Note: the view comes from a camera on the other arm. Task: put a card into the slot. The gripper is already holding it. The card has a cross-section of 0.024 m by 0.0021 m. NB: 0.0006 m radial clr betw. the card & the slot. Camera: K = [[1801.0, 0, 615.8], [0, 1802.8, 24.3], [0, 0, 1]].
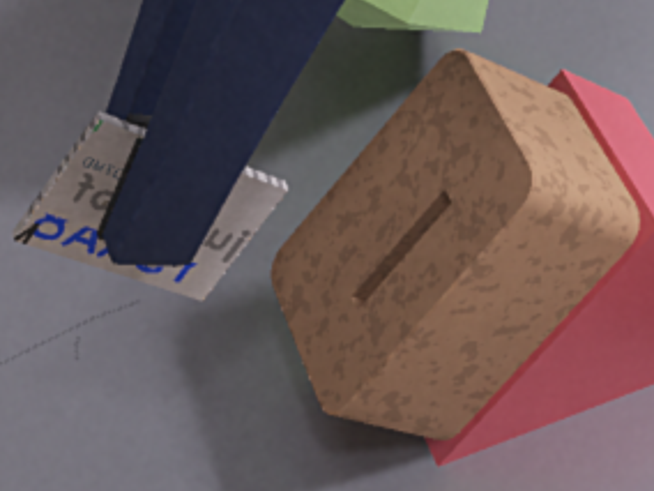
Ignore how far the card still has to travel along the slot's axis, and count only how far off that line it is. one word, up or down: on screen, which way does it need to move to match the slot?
up
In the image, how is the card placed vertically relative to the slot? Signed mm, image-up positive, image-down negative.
-6 mm
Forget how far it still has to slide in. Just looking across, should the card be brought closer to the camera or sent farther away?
closer
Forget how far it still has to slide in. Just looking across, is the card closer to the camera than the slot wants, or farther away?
farther away
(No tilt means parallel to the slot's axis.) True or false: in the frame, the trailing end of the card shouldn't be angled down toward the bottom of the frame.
False
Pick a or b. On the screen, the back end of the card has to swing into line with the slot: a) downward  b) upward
a
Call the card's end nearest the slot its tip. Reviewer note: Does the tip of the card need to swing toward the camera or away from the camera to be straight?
The tip needs to swing 8° away from the camera.
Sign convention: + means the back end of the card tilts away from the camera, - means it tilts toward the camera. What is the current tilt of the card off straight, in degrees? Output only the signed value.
+8
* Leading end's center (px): (244, 242)
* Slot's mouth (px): (400, 250)
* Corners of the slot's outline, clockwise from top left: (444, 189), (451, 202), (357, 310), (350, 296)
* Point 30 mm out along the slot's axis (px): (254, 202)
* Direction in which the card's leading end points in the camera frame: [0.73, 0.36, 0.58]
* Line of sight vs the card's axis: 63 deg
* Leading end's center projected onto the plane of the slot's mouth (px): (370, 280)
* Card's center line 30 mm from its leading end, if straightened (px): (76, 191)
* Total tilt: 8 deg
